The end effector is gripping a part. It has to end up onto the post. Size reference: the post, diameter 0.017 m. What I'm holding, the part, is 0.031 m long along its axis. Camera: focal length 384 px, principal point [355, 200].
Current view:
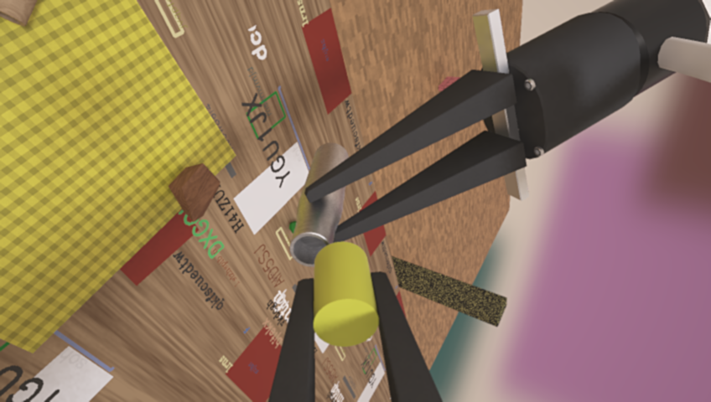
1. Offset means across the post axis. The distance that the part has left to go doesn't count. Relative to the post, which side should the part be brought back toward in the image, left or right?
Left
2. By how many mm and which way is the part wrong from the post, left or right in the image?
12.8 mm right
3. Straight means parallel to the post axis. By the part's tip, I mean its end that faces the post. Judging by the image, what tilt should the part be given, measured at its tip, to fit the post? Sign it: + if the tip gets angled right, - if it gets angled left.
7°
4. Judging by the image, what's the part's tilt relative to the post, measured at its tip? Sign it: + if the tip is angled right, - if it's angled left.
-7°
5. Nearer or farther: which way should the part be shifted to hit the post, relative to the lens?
Nearer
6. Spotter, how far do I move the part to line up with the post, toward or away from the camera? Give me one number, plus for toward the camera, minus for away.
+1.1 mm
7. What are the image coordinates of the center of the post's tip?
[310, 250]
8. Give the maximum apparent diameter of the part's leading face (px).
53 px
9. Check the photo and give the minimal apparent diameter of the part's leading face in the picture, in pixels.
43 px
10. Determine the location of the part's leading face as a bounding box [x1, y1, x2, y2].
[314, 241, 367, 284]
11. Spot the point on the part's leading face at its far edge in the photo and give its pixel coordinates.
[337, 284]
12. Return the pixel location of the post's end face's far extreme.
[308, 267]
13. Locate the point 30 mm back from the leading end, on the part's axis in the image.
[346, 320]
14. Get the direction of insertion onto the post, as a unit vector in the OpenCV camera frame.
[0.04, -0.48, 0.87]
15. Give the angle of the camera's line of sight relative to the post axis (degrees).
37°
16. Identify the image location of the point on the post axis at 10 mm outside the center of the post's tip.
[306, 266]
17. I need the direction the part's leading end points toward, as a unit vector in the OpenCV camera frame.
[-0.09, -0.48, 0.88]
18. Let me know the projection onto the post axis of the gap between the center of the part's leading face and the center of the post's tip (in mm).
3.6 mm
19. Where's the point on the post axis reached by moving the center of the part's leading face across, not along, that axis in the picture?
[309, 256]
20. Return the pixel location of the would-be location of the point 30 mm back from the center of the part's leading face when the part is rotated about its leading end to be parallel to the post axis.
[334, 321]
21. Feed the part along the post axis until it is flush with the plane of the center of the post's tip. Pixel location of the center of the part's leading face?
[341, 257]
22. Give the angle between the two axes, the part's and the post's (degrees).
7°
